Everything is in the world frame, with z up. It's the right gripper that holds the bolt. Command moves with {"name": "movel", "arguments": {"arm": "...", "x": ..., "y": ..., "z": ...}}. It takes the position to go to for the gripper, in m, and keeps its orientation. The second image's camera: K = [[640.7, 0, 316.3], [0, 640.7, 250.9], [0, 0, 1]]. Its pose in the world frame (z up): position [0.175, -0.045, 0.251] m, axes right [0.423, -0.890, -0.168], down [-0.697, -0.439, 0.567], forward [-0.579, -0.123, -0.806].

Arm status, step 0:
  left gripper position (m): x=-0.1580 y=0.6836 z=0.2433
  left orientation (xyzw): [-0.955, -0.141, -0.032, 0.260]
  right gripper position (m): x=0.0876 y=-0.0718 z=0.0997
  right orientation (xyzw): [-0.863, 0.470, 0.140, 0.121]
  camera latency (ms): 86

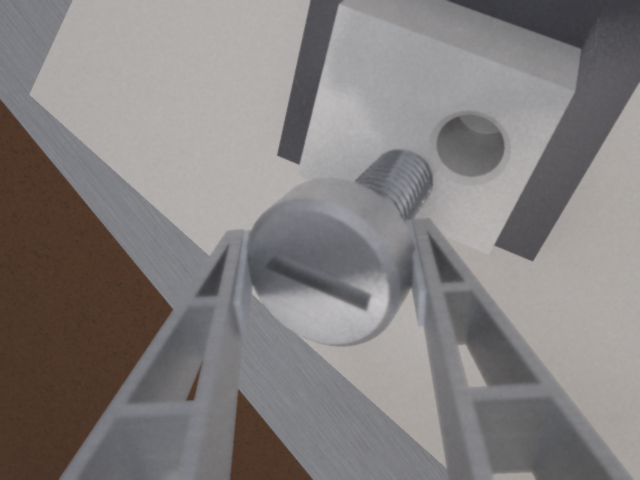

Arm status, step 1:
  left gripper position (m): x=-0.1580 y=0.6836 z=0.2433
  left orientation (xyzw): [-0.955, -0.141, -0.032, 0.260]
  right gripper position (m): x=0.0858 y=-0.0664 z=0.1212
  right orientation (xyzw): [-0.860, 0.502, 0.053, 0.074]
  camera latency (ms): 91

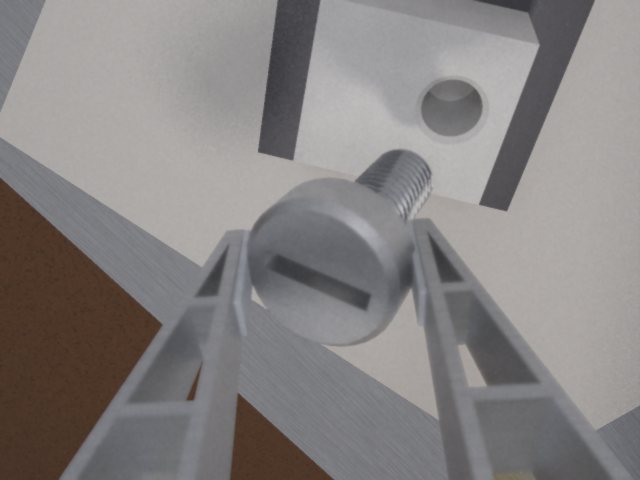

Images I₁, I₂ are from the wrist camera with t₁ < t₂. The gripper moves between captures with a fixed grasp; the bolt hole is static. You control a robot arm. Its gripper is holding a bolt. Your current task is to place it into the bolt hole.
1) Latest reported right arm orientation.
[-0.860, 0.502, 0.053, 0.074]
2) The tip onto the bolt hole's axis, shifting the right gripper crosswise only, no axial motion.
{"name": "movel", "arguments": {"arm": "right", "x": 0.0994, "y": -0.0750, "z": 0.1212}}
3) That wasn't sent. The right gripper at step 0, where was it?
x=0.0876 y=-0.0718 z=0.0997
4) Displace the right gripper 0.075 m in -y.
{"name": "movel", "arguments": {"arm": "right", "x": 0.0858, "y": -0.1414, "z": 0.1212}}
